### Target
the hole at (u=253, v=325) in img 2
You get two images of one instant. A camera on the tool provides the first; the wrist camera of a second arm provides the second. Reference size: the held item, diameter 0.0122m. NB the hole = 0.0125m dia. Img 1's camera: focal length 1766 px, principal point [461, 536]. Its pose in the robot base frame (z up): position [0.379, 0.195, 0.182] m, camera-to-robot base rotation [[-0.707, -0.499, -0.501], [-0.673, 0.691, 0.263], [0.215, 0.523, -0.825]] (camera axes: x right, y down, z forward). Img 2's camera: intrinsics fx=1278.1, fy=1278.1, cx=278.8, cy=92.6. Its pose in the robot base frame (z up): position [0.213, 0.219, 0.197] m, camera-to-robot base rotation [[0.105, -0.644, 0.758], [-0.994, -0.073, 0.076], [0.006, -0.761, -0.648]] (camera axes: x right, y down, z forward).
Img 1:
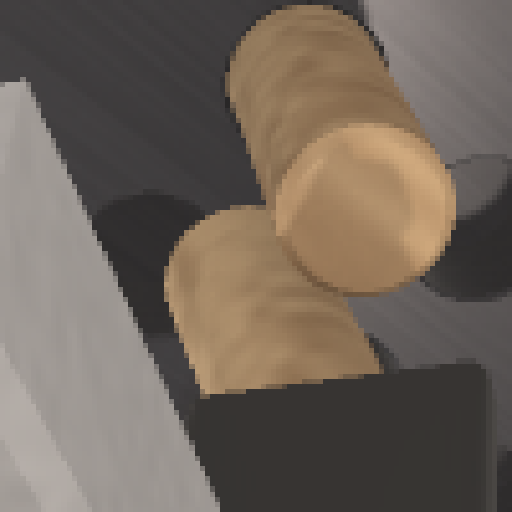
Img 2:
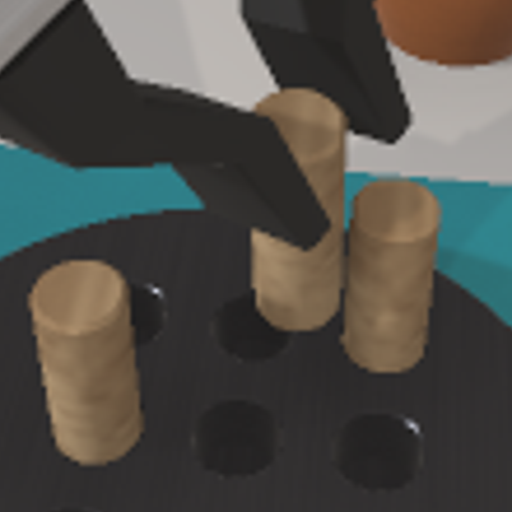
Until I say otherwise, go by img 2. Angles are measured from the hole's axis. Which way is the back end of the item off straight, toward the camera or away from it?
Toward the camera, by 8°.

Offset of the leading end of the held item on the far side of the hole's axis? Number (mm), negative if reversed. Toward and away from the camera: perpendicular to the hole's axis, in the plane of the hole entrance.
-3.1

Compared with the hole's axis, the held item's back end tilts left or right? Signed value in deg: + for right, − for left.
-1
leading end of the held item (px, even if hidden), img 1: [241, 273]
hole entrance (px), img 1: [152, 267]
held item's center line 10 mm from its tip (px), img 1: [271, 339]
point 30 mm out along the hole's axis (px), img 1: [183, 441]
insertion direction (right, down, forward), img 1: [-0.22, -0.52, 0.82]
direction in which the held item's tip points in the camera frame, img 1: [-0.31, -0.59, 0.74]
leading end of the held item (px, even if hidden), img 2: [297, 297]
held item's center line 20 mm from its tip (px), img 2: [297, 214]
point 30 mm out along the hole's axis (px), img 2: [252, 182]
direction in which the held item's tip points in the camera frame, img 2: [0.01, 0.66, 0.75]
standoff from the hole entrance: 10.2 mm
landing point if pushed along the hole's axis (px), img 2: [296, 342]
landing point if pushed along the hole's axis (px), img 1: [227, 223]

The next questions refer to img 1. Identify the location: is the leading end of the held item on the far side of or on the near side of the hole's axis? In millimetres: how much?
near side, 2.4 mm

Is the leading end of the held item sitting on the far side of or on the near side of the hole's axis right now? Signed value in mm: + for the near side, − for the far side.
2.4
